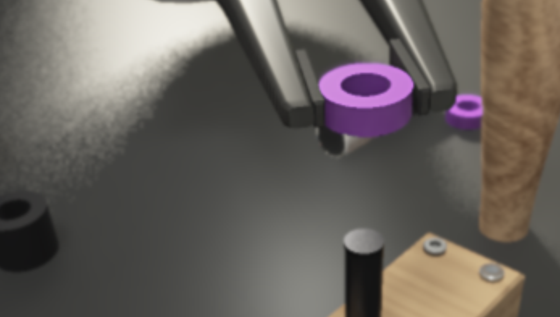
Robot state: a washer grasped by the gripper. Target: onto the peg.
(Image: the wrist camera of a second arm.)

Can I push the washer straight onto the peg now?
Yes. It's lined up and straight, so slide it straight on.
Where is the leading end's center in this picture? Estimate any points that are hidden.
[365, 114]
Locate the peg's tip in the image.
[364, 240]
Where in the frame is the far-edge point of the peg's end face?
[364, 228]
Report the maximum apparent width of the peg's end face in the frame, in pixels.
40 px
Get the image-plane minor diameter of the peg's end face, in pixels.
24 px
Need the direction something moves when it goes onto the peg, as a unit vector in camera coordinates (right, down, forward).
[0.06, 0.78, 0.62]
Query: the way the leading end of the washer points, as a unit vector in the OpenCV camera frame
[0.06, 0.78, 0.63]
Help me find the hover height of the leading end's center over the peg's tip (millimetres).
26.0 mm
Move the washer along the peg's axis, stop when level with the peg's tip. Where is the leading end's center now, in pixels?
[363, 240]
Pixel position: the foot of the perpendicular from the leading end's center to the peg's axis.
[365, 114]
